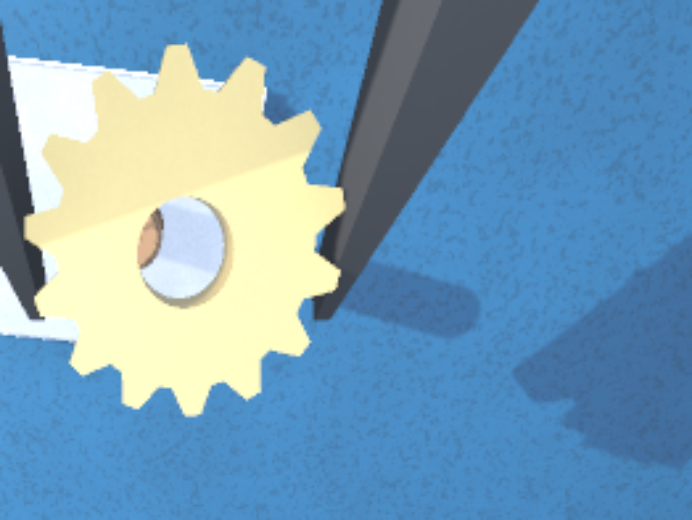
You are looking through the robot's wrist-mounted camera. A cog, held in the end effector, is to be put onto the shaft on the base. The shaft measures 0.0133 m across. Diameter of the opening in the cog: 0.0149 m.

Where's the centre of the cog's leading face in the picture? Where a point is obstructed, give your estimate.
(179,249)
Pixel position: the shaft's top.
(130,236)
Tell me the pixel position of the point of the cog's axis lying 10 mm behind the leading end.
(184,253)
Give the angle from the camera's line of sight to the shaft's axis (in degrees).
4°
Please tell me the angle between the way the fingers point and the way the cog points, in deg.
49°
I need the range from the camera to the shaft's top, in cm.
16.1 cm
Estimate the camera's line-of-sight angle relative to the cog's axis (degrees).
6°
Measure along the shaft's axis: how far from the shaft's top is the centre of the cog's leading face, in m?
Hard to tell from nearly end-on: about 0.024 to 0.041 m. A side view would help.
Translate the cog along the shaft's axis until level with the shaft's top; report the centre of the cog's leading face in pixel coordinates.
(177,238)
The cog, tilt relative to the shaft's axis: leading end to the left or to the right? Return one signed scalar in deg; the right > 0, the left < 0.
-3
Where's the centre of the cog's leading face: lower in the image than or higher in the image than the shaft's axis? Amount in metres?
0.000 m
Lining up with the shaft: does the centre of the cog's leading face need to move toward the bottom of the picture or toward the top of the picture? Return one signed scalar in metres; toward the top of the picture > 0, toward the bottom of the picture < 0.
0.000
